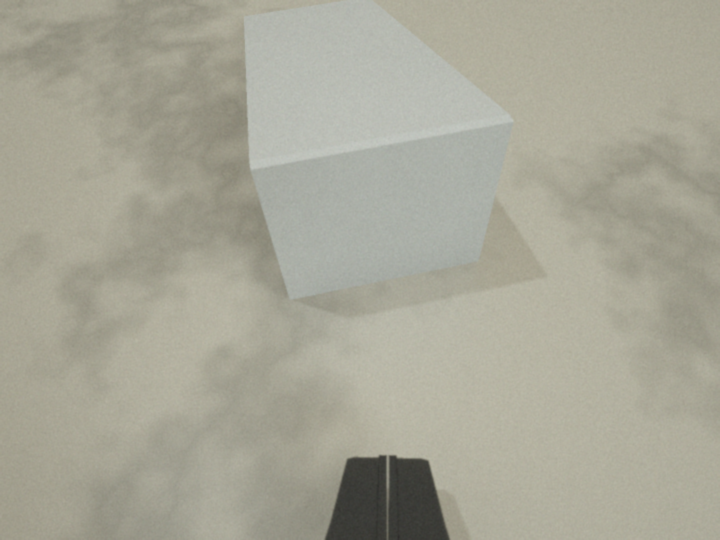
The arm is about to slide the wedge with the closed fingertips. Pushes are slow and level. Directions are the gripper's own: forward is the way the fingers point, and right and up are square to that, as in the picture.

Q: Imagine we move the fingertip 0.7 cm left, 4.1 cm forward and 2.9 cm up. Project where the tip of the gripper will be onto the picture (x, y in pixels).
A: [357, 231]

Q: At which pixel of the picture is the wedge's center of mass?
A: [346, 116]

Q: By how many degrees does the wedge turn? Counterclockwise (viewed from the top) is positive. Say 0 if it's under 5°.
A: 0
